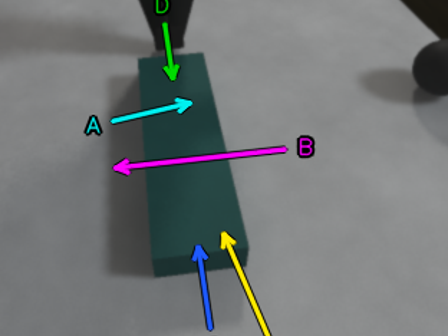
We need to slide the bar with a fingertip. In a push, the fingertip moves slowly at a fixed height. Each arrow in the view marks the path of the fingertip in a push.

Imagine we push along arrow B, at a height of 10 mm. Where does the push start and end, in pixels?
From [284, 149] to [116, 167]

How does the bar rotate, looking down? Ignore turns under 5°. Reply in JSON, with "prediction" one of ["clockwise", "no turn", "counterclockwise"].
{"prediction": "clockwise"}
